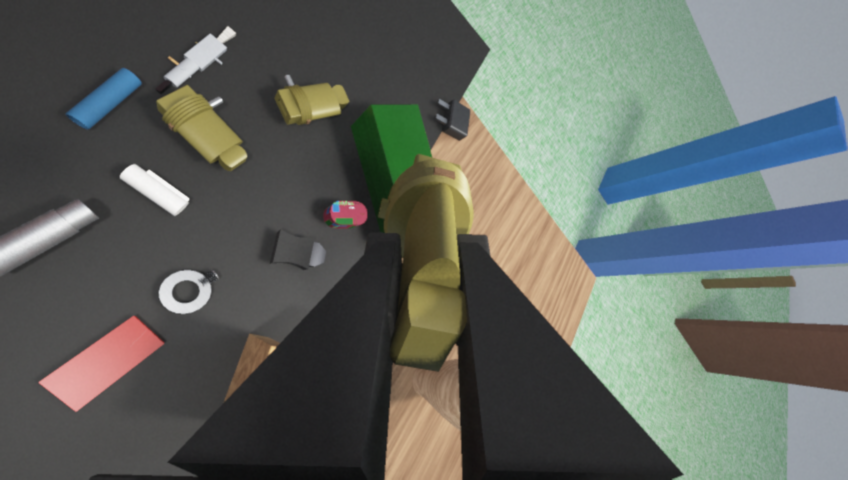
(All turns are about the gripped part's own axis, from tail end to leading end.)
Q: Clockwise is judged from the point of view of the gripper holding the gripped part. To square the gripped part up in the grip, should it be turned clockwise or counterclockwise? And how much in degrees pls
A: Counterclockwise, 15°

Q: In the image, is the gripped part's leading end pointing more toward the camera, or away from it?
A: Away

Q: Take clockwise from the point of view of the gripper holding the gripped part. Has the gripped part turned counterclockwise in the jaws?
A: No

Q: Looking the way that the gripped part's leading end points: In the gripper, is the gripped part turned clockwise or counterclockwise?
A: Clockwise
